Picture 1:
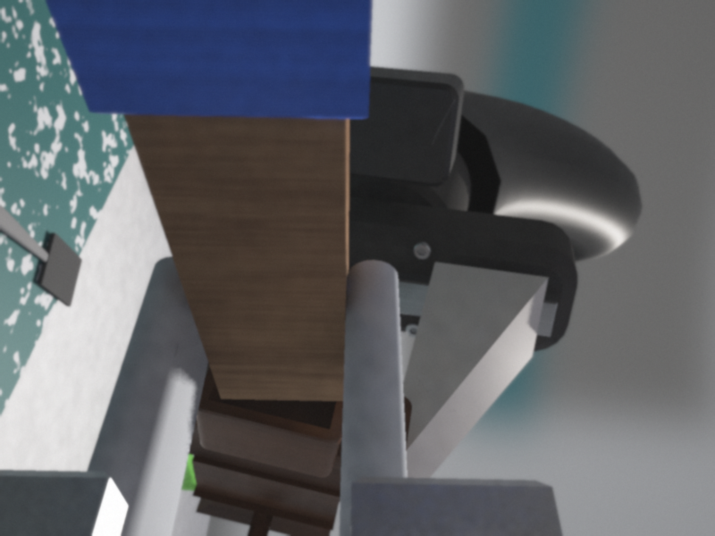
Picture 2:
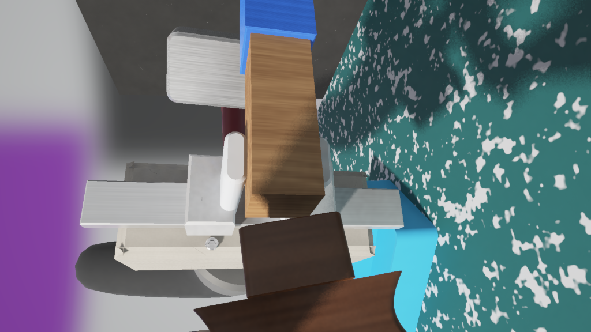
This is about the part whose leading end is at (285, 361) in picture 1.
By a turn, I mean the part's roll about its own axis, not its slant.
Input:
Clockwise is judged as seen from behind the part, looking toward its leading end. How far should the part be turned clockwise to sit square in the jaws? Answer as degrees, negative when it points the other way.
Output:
-2

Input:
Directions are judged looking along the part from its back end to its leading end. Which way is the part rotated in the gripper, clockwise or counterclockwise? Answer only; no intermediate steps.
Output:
Clockwise

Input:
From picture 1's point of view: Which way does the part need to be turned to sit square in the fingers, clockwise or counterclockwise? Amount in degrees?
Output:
Clockwise, 2°

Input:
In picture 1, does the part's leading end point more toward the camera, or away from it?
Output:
Toward

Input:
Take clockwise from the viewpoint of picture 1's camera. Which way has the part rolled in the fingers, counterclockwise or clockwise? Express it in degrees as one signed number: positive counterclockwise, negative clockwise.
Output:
2
